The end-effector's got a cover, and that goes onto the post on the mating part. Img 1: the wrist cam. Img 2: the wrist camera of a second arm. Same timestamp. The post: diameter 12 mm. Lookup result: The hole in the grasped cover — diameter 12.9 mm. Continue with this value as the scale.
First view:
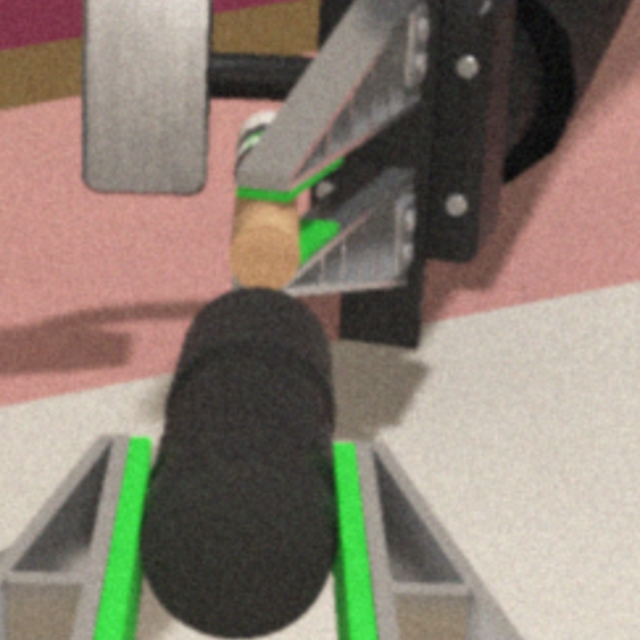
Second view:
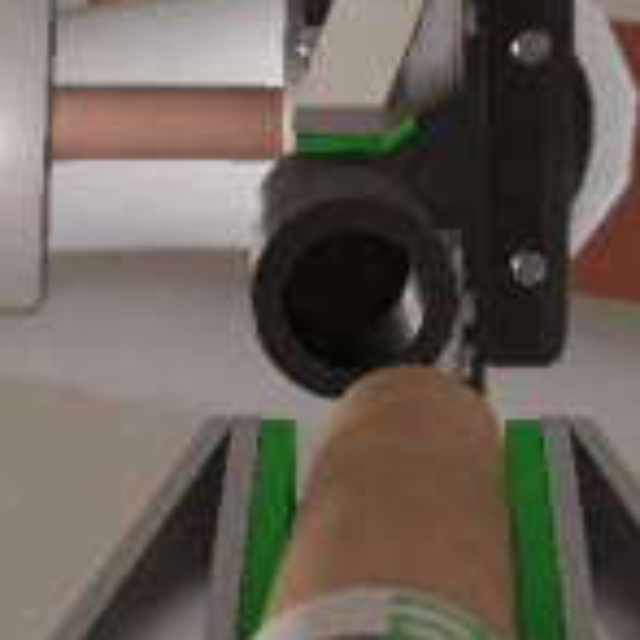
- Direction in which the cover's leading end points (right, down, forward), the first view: [0.02, -0.20, 0.98]

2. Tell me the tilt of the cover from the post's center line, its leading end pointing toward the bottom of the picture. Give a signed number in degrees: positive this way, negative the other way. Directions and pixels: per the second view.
1

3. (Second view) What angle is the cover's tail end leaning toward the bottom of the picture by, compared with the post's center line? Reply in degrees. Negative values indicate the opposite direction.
-1

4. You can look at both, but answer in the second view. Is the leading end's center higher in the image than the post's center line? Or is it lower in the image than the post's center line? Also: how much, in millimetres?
1 mm higher

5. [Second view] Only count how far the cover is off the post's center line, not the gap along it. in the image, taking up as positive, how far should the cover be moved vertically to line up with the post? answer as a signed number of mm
-1 mm
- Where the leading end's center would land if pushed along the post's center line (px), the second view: (305, 445)
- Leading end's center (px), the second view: (354, 300)
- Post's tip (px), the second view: (411, 457)
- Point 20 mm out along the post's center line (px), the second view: (418, 400)
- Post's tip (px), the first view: (264, 257)
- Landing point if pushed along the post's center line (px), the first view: (261, 219)
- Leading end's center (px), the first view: (256, 358)

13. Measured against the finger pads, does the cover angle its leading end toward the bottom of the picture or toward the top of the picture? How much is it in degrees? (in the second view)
1° down

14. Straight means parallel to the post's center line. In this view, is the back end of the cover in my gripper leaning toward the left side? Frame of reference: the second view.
Yes

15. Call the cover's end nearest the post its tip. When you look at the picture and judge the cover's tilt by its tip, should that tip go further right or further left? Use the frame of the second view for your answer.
The tip should go further left.
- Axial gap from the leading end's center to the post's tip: 65 mm
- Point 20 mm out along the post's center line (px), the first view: (263, 295)
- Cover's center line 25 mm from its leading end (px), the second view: (343, 260)

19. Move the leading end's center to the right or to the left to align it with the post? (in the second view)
Right

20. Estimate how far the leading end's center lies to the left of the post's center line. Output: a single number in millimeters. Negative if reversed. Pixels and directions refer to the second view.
7
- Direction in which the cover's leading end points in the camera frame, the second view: [0.06, 0.07, -1.00]
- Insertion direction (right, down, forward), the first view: [0.01, -0.29, 0.96]

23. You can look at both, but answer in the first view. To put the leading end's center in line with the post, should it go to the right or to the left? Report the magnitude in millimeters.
1 mm right

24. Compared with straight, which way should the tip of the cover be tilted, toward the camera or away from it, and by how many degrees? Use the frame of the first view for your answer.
Toward the camera, 5°

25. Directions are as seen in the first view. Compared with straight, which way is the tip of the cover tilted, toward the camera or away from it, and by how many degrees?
Away from the camera, 5°
